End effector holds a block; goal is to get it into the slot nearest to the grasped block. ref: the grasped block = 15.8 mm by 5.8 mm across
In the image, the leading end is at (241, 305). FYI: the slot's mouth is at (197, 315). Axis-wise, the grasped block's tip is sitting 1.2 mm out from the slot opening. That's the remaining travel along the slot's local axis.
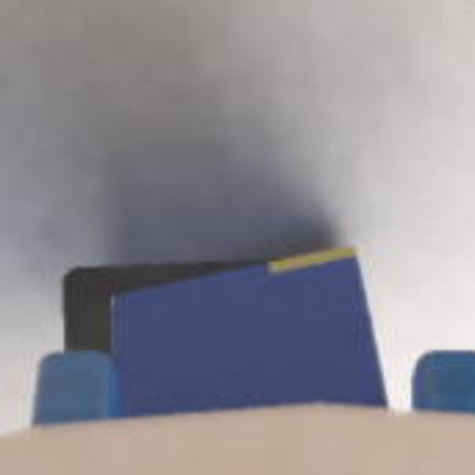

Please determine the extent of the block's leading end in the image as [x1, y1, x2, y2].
[117, 247, 364, 362]
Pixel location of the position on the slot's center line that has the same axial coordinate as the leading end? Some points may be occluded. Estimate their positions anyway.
(199, 321)
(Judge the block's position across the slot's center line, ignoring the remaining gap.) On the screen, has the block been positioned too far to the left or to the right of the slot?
It has been positioned too far to the right.
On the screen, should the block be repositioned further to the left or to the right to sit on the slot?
It should be repositioned further to the left.
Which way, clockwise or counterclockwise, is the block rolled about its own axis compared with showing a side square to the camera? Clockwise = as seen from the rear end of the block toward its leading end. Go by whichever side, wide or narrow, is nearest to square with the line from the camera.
counterclockwise
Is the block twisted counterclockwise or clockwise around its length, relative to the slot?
counterclockwise
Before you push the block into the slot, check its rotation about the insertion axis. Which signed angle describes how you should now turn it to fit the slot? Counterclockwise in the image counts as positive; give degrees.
-12°
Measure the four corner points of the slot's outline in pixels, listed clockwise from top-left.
(61, 267), (330, 256), (331, 362), (64, 374)
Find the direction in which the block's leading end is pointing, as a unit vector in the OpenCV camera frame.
[-0.02, -0.39, 0.92]
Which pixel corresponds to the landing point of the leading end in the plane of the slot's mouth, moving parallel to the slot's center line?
(239, 300)
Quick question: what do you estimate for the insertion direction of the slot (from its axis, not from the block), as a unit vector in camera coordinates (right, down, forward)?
[-0.07, -0.21, 0.98]
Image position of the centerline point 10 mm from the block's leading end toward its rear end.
(249, 384)
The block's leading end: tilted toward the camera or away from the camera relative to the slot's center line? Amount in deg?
10 degrees toward
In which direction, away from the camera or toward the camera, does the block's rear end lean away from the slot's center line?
away
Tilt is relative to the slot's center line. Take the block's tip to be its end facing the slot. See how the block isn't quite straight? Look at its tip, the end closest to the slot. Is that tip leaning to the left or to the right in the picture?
Right
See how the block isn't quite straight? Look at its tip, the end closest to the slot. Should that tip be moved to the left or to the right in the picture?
Left
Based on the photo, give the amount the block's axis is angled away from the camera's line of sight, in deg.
28
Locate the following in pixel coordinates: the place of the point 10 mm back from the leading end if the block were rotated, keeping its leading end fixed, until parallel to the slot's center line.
(258, 355)
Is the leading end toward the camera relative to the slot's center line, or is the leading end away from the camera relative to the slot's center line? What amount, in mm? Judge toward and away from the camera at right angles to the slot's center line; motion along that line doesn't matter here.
0.1 mm toward
